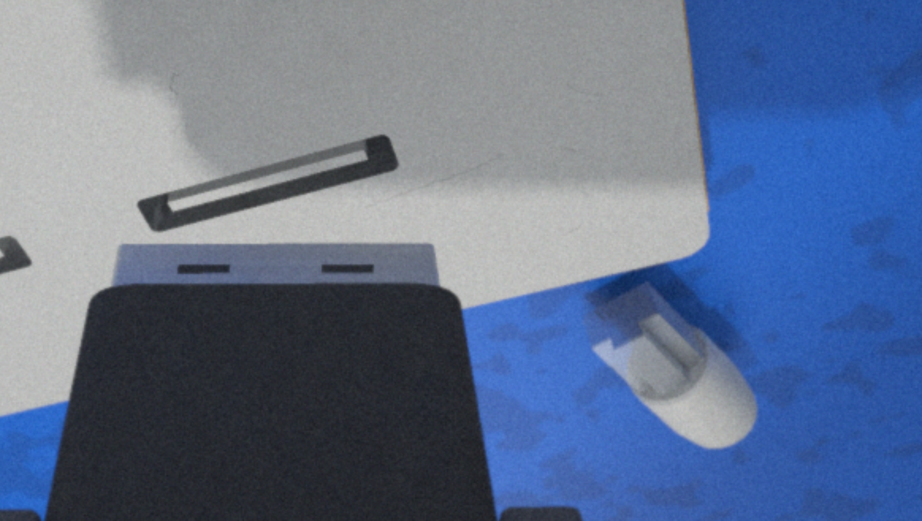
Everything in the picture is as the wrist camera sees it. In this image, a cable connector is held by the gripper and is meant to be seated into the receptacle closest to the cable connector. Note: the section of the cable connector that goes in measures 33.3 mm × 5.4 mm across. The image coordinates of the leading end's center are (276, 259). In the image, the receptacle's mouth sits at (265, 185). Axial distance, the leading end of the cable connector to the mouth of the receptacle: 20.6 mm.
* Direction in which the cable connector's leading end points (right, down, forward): [-0.01, -0.64, 0.77]
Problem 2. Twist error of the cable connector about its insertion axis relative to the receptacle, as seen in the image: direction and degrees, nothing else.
clockwise 19°
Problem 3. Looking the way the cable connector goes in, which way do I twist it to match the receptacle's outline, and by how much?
Counterclockwise, 19°
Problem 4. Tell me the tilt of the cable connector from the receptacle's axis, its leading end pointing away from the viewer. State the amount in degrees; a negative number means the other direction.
-2
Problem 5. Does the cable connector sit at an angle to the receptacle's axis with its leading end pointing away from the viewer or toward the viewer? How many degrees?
2 degrees toward
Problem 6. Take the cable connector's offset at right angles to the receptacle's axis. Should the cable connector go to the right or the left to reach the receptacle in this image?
The left
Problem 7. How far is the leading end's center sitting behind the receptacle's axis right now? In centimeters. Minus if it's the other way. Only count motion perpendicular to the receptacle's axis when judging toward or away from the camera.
-0.73
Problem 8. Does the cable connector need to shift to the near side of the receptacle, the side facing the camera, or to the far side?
far
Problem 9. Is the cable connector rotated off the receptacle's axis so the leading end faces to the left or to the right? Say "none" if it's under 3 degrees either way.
none
